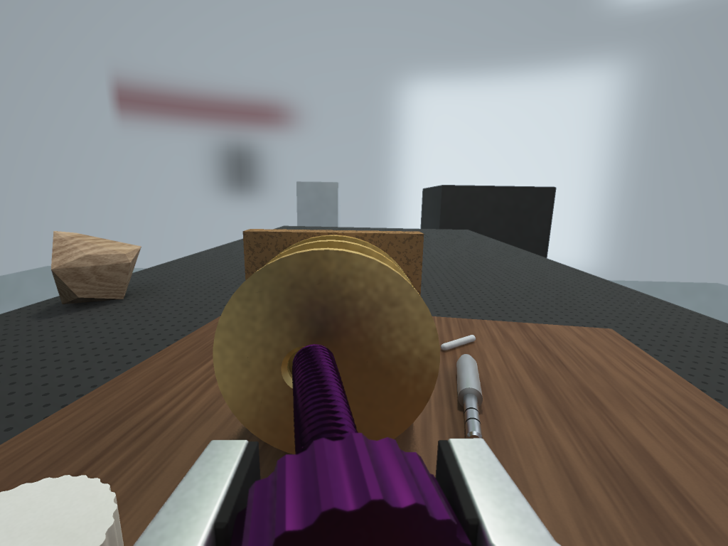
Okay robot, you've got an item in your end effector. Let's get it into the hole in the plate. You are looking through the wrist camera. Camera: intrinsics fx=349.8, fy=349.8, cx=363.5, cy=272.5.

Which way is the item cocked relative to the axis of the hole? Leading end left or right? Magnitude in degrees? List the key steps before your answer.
Leading end at (313,363)
50 mm back along its center line: (341,521)
If it were straight, that would be at (274,533)
The difference has a component of 62.1 px right
At about 7.21 px/mm, that's 62.1 / 7.21 = 8.6 mm
Its back end leans asin(8.6 / 50) = 10° that way, so its leading end points left
=> Left, 10°
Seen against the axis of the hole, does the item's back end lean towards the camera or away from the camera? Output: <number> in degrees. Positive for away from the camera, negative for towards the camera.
-3
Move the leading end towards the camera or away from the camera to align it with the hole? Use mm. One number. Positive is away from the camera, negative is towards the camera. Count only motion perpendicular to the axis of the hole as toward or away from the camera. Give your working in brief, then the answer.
Leading end at (313,363), hole at (306,369)
Gap along the axis ≈ 9.7 mm
Pushed straight in, it lands at (317,348)
Its miss has a component of 23.0 px towards the camera
Scale that way ≈ 3.03 px/mm
Offset = 23.0 / 3.03 = 7.6 mm
=> 7.6
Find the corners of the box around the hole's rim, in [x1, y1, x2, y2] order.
[286, 351, 326, 387]
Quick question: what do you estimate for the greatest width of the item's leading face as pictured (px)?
42 px
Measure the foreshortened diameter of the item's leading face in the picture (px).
38 px
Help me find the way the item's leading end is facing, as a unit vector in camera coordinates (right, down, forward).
[-0.21, -0.19, 0.96]
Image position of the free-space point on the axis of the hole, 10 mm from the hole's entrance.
(302,387)
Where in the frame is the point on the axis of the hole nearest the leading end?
(302,386)
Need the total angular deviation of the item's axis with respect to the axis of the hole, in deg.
10°
